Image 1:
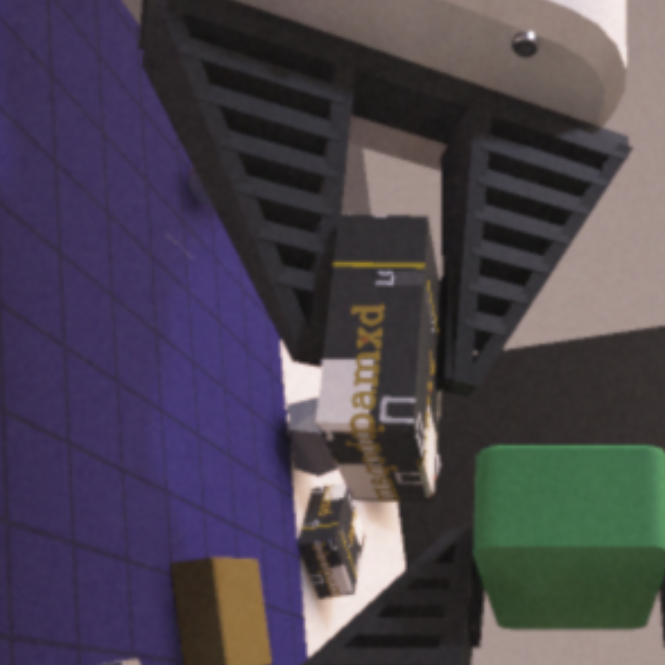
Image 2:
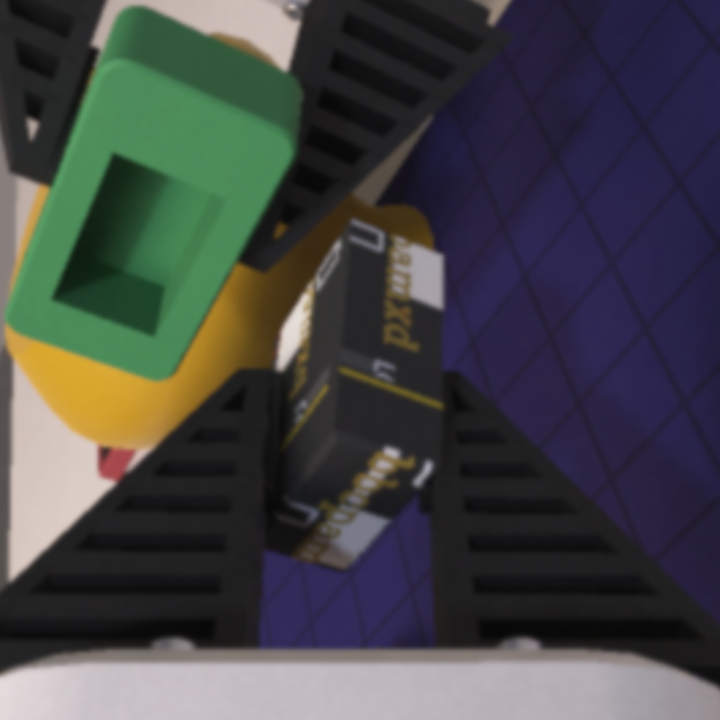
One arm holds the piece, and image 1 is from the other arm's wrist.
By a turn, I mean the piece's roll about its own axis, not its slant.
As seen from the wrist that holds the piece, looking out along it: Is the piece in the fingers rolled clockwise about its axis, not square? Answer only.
yes
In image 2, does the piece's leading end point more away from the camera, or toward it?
away
